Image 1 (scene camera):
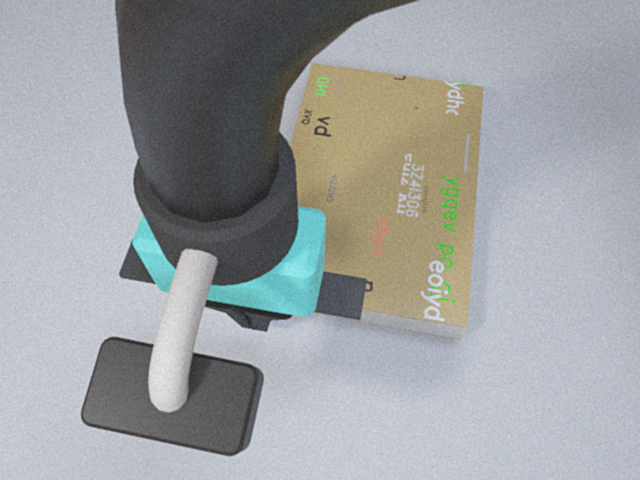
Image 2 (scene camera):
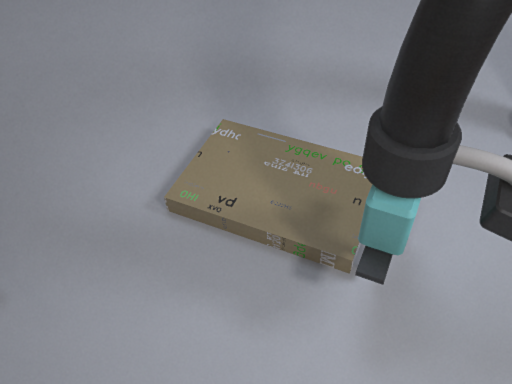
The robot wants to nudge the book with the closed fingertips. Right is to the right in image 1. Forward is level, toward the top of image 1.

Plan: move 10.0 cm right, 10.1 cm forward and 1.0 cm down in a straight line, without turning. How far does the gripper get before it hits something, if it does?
About 2.4 cm
